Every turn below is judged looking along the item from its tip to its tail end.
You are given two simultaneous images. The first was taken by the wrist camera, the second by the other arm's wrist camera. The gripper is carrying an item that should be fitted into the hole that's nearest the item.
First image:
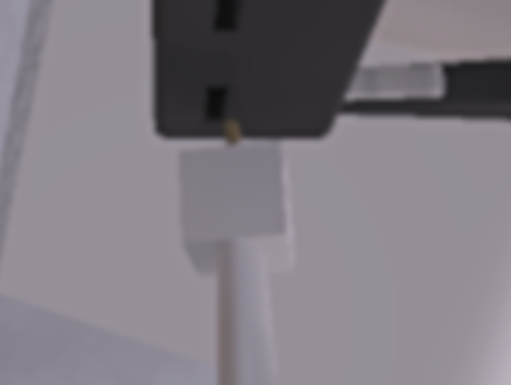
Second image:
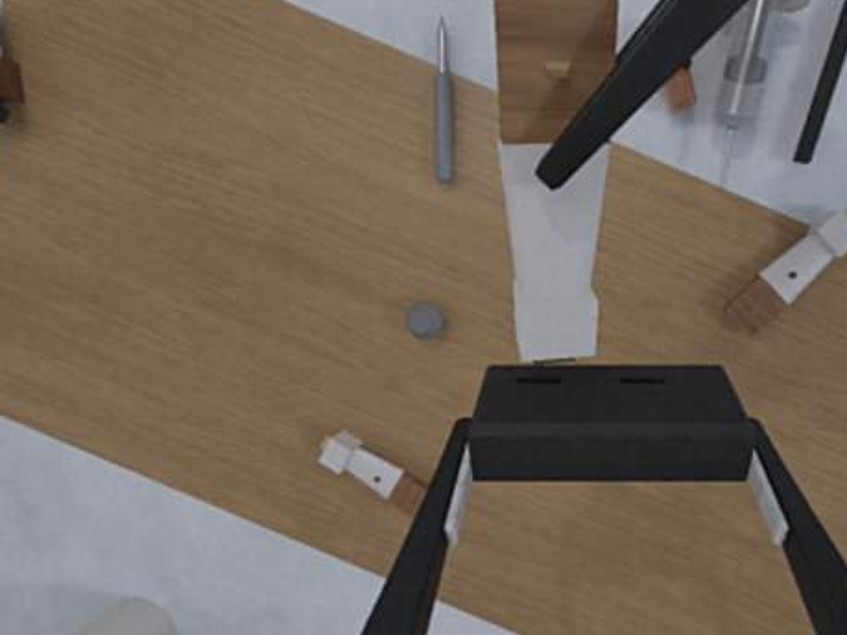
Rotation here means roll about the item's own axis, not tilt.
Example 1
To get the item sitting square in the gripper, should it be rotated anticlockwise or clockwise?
Anticlockwise
